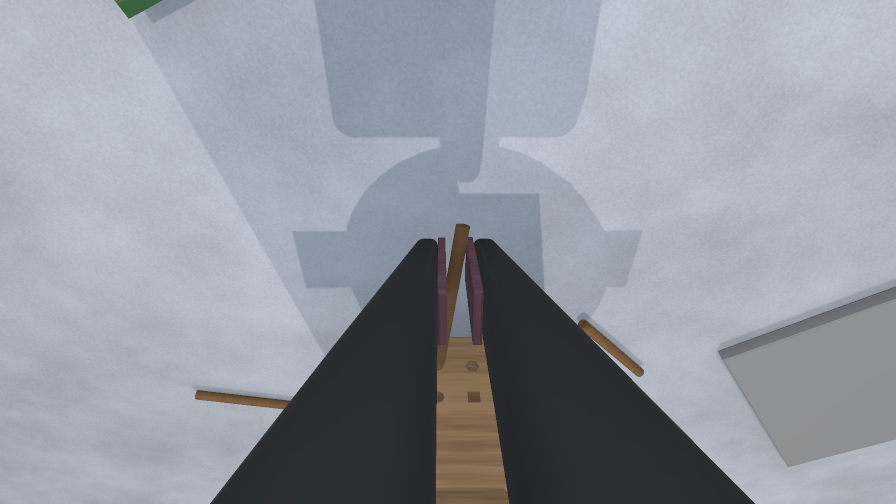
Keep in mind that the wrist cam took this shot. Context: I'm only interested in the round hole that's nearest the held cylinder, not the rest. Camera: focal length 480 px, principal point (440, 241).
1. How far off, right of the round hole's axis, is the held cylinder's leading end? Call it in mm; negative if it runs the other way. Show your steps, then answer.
Leading end at (438, 361), round hole at (438, 396)
Gap along the axis ≈ 24.8 mm
Pushed straight in, it lands at (438, 405)
Its miss has a component of 0.7 px right
Scale that way ≈ 2.93 px/mm
Offset = 0.7 / 2.93 = 0.2 mm
Answer: 0.2
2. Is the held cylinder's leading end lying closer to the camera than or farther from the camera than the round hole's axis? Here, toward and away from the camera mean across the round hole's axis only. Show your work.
Leading end at (438, 361), round hole at (438, 396)
Gap along the axis ≈ 24.8 mm
Pushed straight in, it lands at (438, 405)
Its miss has a component of 8.9 px closer to the camera
Scale that way ≈ 2.64 px/mm
Offset = 8.9 / 2.64 = 3.4 mm
Answer: closer
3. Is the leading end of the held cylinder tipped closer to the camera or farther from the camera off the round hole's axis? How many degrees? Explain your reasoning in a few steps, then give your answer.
If it were straight, the held cylinder would be seen about 36° from end-on
It's seen about 58° from end-on
Its back end leans 58 - 36 = 22° farther from the camera, so its leading end points closer to the camera
Answer: closer, 22 deg
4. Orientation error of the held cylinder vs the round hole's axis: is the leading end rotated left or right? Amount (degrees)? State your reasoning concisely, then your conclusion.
Leading end at (438, 361)
30 mm back along its center line: (454, 271)
If it were straight, that would be at (438, 293)
The difference has a component of 17.1 px right
At about 3.64 px/mm, that's 17.1 / 3.64 = 4.7 mm
Its back end leans asin(4.7 / 30) = 9° that way, so its leading end points left
Answer: left, 9 deg
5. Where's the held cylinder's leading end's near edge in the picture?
(439, 365)
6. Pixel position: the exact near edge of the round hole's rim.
(438, 402)
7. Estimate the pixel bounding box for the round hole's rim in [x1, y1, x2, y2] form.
[431, 391, 444, 402]
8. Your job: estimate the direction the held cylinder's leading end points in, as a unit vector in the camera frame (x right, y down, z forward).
[-0.15, 0.94, 0.31]
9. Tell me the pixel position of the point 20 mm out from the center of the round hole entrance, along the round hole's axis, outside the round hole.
(437, 361)
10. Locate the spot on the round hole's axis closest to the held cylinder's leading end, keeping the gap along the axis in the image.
(437, 352)
